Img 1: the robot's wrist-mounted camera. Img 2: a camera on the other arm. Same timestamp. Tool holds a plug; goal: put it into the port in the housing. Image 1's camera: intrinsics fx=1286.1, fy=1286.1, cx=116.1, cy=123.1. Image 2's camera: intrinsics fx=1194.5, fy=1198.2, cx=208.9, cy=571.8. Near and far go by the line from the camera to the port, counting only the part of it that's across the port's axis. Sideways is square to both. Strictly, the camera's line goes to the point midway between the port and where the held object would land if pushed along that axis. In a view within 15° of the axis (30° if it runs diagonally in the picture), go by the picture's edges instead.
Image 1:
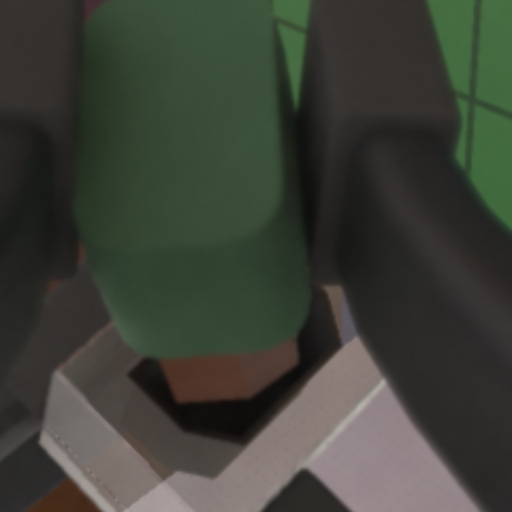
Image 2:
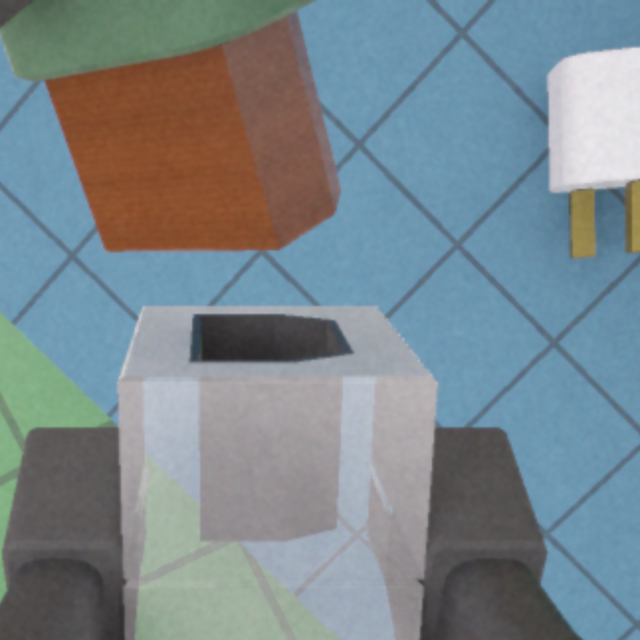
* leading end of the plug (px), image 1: (235, 300)
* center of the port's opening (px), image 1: (247, 349)
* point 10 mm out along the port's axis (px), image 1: (266, 314)
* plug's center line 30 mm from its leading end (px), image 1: (184, 131)
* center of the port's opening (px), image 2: (267, 336)
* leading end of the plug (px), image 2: (232, 223)
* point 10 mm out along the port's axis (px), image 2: (269, 222)
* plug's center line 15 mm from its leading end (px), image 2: (179, 45)
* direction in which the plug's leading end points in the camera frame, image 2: [0.30, 0.82, 0.50]
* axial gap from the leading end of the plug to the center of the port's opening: 1.0 cm
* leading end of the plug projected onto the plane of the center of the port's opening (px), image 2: (232, 338)
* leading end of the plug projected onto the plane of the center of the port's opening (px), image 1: (218, 336)
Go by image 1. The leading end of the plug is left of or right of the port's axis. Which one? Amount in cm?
left, 0.4 cm
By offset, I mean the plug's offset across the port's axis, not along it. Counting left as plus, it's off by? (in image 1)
4 mm
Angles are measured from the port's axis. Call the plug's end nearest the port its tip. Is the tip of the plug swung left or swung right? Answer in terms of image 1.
It's swung right.
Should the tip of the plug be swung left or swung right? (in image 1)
It should be swung left.
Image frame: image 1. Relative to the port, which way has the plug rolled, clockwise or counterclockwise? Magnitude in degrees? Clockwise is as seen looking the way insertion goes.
counterclockwise, 44 deg
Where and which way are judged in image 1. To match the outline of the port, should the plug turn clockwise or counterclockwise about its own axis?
clockwise
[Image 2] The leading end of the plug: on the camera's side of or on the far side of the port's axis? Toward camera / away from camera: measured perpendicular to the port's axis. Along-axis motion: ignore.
camera's side
